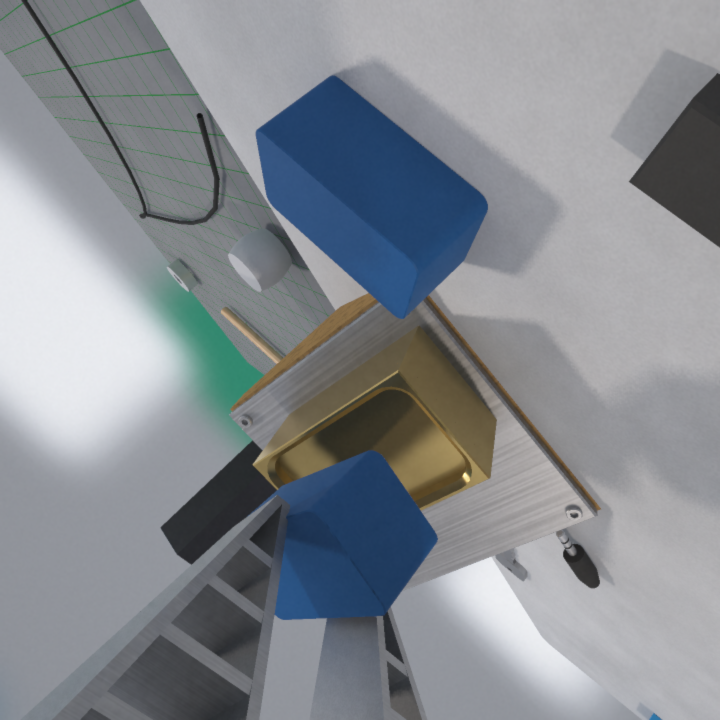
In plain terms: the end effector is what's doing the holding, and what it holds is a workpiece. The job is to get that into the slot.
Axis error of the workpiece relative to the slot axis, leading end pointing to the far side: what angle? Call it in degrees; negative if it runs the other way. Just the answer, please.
-10
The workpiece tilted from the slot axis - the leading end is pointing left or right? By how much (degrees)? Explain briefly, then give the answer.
Leading end at (351, 511)
20 mm back along its center line: (302, 563)
If it were straight, that would be at (326, 569)
The difference has a component of 24.9 px left
At about 4.16 px/mm, that's 24.9 / 4.16 = 6.0 mm
Its back end leans asin(6.0 / 20) = 17° that way, so its leading end points right
=> right, 17°
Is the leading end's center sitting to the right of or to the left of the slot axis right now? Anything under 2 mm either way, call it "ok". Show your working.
Leading end at (351, 511), slot at (363, 471)
Gap along the axis ≈ 16.5 mm
Pushed straight in, it lands at (367, 473)
Its miss has a component of 4.4 px right
Scale that way ≈ 3.39 px/mm
Offset = 4.4 / 3.39 = 1.3 mm
=> ok
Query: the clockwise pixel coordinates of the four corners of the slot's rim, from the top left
(264, 468), (396, 384), (474, 475), (335, 542)
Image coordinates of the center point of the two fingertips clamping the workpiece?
(310, 557)
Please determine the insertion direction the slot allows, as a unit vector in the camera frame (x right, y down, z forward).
[0.26, -0.45, 0.85]
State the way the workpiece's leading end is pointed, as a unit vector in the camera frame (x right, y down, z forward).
[0.57, -0.44, 0.70]
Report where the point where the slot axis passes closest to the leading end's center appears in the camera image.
(346, 510)
